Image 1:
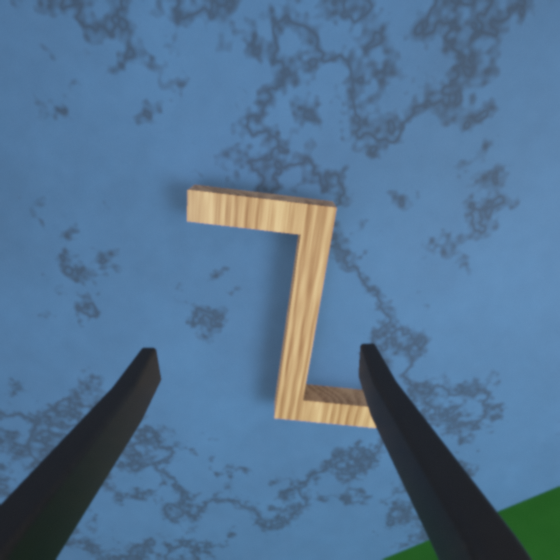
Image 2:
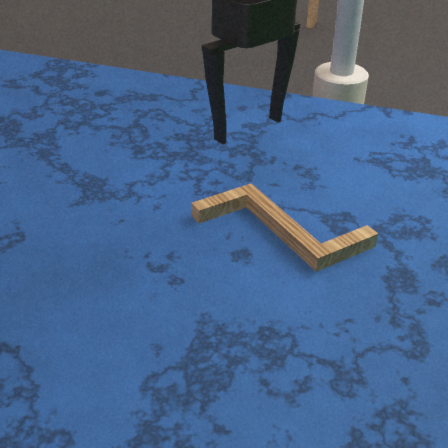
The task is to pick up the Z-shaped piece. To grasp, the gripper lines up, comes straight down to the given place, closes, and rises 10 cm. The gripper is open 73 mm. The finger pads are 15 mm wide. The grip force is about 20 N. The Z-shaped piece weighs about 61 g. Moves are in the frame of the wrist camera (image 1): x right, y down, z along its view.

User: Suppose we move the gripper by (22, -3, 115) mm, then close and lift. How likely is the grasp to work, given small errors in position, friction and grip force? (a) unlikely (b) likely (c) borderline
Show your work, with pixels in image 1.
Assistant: Open fingertips: (246, 322) and (357, 320)
Their height above the table: 14 mm
Way in: clear.
The fingers overlap it by 5 mm from their tips.
Width at the pads: 19 mm
Once gripped, the pads press on it about 5° from head-on.
Weight: about 61 g
Center of mass: (301, 318), 0 mm horizontally from the middle of where it's gripped
The pads can hold that.
Answer: b
